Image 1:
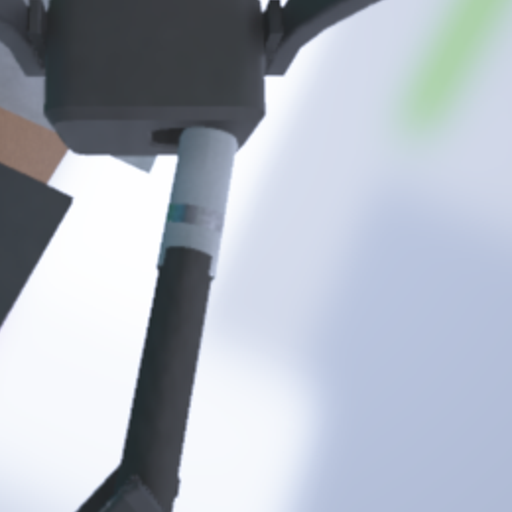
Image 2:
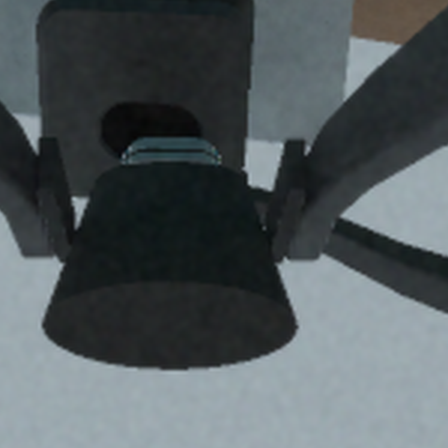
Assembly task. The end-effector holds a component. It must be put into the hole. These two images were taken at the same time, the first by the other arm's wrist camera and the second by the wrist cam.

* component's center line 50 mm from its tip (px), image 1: (158, 419)

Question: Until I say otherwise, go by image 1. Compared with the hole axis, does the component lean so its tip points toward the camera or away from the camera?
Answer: away

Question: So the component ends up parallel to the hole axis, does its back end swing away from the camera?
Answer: yes
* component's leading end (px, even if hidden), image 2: (170, 163)

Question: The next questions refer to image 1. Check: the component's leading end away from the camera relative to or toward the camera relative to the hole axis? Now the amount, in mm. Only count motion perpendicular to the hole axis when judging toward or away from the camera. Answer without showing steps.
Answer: toward, 4.2 mm

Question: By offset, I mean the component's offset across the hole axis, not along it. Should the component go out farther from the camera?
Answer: Yes
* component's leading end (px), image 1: (208, 143)
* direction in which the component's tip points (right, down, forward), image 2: [0.03, -0.33, 0.94]
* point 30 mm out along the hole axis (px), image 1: (179, 293)
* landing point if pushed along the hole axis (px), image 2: (171, 160)
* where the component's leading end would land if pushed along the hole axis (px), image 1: (208, 134)
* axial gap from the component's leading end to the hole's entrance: 1.7 mm
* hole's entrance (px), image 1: (178, 139)
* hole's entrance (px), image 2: (149, 132)

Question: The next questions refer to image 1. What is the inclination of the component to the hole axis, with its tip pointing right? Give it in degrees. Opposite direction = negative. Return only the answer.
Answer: 11

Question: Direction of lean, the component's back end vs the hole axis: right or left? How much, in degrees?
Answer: left, 11°
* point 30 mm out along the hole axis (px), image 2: (129, 191)
